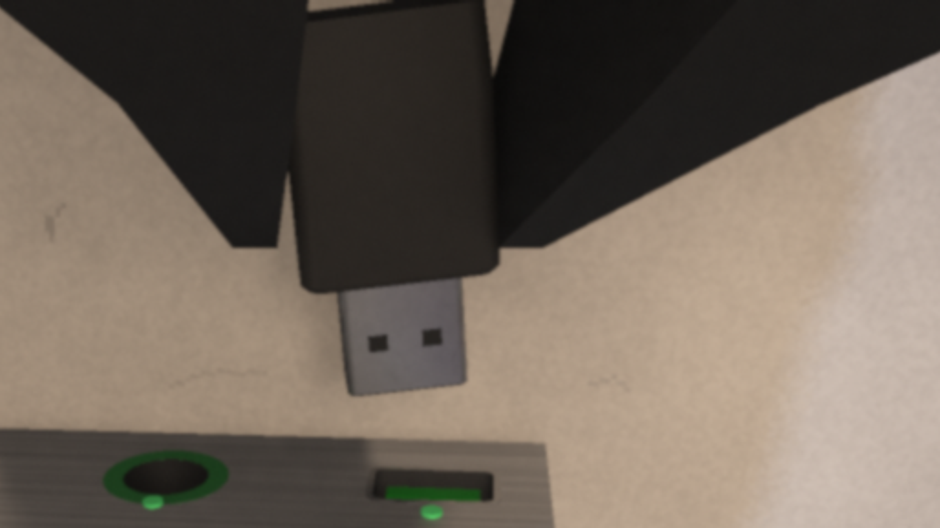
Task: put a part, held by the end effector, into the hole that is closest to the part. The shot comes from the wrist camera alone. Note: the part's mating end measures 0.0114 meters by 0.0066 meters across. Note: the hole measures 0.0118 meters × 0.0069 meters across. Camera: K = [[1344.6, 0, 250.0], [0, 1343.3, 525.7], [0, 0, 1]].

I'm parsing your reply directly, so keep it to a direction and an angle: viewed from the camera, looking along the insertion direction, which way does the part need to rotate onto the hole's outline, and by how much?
clockwise 9°

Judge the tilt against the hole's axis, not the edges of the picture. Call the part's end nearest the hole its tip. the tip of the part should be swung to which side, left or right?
left

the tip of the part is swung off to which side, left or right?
right

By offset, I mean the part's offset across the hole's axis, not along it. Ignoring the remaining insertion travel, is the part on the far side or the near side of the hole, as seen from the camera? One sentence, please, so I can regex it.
It is on the far side.

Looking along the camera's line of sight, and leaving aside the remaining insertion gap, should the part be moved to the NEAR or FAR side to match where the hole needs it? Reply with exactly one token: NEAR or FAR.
NEAR

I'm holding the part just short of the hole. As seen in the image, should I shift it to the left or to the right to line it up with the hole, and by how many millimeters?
To the right, 3.0 mm

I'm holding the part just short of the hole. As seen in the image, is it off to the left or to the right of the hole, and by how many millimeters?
To the left, 3.0 mm

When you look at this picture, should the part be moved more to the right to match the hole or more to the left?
right
